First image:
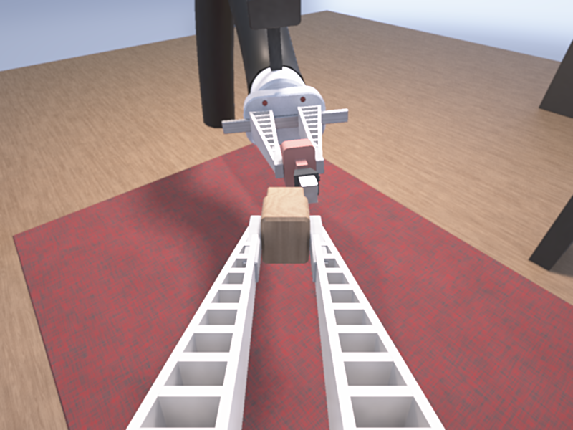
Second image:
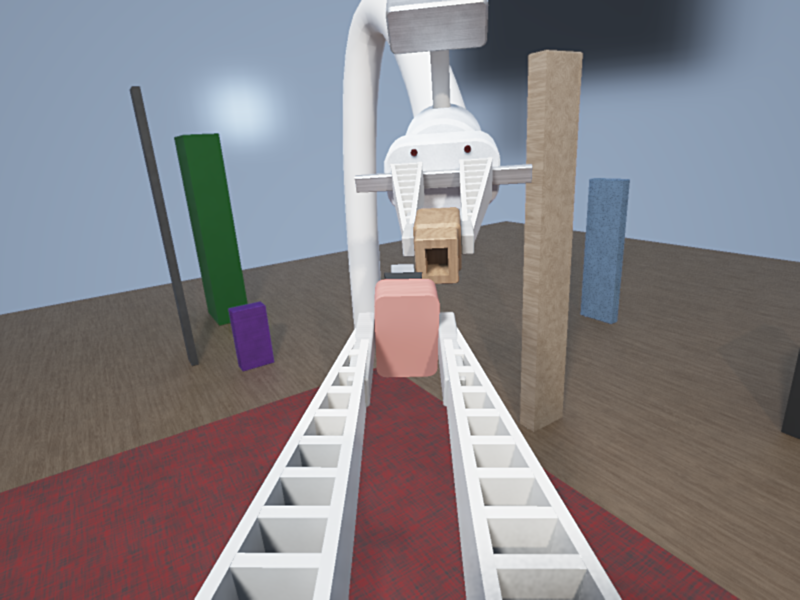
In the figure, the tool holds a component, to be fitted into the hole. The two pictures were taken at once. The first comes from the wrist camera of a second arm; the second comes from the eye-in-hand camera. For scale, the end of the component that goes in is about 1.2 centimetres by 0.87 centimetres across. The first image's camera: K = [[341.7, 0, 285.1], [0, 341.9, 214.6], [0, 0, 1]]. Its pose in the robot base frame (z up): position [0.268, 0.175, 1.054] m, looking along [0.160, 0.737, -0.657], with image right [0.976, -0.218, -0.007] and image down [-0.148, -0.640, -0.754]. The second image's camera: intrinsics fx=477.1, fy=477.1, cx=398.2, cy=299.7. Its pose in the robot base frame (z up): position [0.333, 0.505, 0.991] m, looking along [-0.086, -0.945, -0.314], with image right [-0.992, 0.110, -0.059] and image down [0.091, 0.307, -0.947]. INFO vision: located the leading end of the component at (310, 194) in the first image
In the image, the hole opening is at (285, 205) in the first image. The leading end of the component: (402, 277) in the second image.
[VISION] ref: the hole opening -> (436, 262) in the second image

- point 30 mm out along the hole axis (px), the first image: (285, 182)
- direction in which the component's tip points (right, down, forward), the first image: [0.12, 0.52, -0.84]
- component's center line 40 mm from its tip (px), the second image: (406, 328)
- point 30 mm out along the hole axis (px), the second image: (434, 297)
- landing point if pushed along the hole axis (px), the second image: (405, 263)
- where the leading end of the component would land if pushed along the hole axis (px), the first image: (311, 205)

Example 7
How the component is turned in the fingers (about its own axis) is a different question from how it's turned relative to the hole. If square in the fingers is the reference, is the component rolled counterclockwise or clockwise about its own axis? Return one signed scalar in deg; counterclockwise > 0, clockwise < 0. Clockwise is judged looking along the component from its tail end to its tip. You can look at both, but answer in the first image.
0.0

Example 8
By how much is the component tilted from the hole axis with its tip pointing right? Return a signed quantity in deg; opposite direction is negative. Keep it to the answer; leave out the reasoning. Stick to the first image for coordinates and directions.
+6.8

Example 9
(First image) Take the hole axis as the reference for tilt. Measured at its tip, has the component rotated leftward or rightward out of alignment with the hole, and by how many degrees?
Rightward, 6.8°

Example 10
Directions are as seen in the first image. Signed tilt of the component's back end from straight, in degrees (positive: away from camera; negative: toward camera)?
-3.2°

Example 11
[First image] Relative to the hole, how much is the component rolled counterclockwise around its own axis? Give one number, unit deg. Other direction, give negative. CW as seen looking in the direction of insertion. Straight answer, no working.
-4.3

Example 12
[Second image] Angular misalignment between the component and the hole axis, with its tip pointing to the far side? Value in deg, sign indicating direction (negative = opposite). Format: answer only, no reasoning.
+3.8
